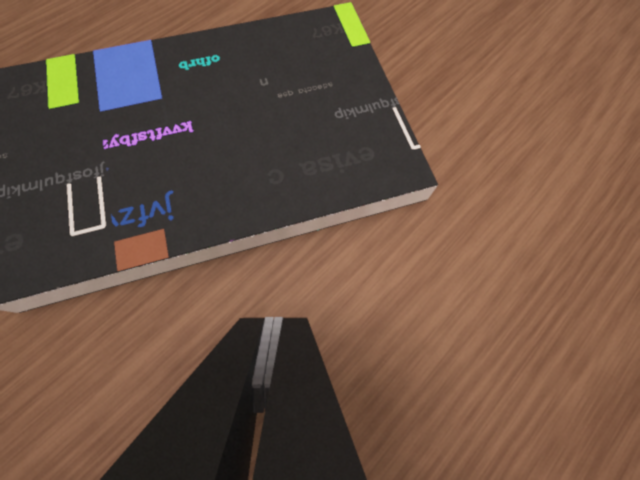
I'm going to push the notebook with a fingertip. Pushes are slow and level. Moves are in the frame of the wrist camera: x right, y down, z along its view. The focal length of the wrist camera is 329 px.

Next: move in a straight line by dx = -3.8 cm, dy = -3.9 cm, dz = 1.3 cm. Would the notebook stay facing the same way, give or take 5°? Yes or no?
No
